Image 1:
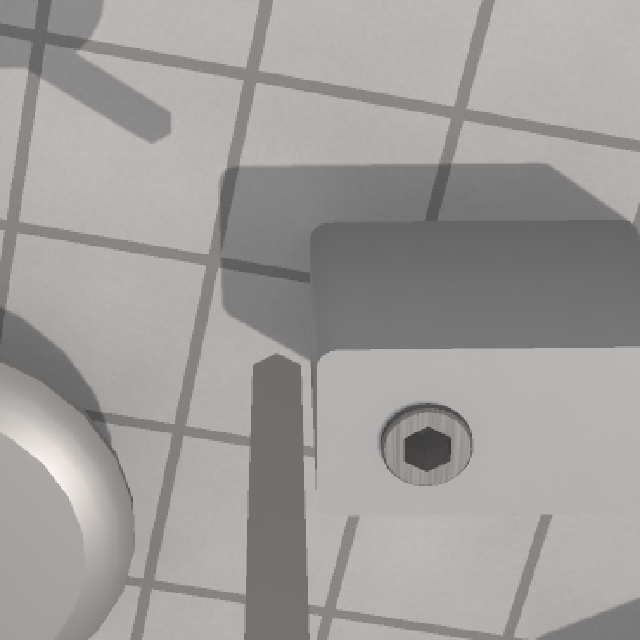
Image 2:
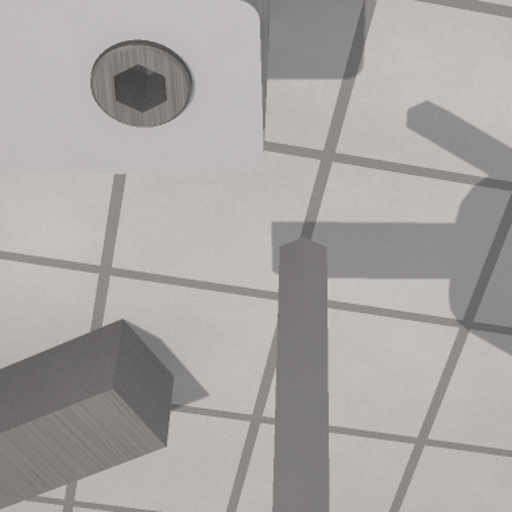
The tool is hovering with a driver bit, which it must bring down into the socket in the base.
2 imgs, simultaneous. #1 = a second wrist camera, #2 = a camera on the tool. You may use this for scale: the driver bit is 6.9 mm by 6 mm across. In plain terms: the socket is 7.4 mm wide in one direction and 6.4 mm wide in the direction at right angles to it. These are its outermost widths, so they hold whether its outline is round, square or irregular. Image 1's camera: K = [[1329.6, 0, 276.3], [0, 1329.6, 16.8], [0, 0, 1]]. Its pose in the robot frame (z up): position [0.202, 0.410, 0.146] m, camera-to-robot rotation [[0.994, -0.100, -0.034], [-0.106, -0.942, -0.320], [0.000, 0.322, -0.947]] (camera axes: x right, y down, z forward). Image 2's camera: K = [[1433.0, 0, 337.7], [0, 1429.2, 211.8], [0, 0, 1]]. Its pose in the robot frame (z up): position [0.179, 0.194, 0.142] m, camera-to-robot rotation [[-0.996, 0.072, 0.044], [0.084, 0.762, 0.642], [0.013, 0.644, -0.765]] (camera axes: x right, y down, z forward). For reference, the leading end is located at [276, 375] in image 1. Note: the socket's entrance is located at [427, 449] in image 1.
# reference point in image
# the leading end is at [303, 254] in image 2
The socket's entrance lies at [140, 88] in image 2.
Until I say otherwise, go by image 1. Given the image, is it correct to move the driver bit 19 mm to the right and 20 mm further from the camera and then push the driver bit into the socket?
Yes. It's already straight, so go ahead.
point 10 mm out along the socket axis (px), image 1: [435, 498]
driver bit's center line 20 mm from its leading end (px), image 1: [276, 480]
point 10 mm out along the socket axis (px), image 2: [132, 137]
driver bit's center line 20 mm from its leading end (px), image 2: [302, 368]
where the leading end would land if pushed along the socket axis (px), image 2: [303, 204]
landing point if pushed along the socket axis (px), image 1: [276, 330]
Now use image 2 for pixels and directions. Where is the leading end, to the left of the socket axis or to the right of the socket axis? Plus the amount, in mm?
22 mm right
